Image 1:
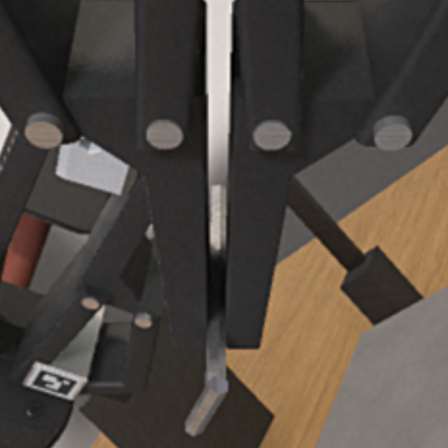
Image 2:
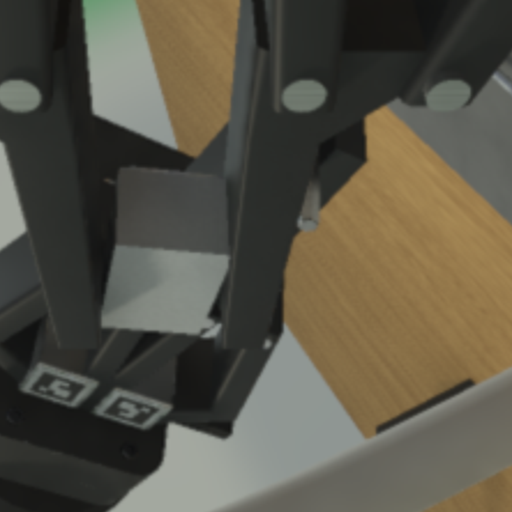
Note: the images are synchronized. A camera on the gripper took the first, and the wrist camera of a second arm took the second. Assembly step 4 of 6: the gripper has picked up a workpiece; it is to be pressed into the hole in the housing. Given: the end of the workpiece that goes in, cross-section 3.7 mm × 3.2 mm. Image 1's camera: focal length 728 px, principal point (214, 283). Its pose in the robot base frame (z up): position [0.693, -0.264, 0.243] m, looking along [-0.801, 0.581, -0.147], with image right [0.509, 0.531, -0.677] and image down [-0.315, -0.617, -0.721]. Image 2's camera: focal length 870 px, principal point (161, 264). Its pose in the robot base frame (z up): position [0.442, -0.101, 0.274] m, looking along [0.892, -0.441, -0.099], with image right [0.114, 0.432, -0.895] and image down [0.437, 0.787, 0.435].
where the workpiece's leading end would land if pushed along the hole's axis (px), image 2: (308, 230)
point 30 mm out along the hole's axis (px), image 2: (148, 83)
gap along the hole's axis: 0.9 mm
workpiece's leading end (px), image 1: (217, 189)
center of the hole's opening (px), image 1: (89, 145)
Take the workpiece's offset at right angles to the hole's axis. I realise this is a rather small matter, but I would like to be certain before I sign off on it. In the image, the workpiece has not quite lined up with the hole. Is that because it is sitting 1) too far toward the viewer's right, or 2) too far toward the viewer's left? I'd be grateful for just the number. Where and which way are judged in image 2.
1
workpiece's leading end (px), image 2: (308, 225)
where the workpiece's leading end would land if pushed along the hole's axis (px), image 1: (218, 186)
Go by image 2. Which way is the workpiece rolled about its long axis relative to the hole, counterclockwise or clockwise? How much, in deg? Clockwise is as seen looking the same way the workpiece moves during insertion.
Hard to tell from this view: probably between 15° clockwise and 23° counterclockwise. A closer look or another angle would help.
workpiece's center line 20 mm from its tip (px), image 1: (217, 264)
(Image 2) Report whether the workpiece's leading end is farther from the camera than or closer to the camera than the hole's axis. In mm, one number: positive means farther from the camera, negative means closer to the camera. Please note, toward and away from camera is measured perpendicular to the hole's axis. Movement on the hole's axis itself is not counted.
+6.0
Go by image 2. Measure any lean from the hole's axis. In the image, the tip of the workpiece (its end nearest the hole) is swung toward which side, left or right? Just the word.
left
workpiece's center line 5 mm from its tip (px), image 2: (308, 204)
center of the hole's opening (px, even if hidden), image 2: (145, 216)
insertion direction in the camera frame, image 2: [-0.01, 0.86, -0.51]
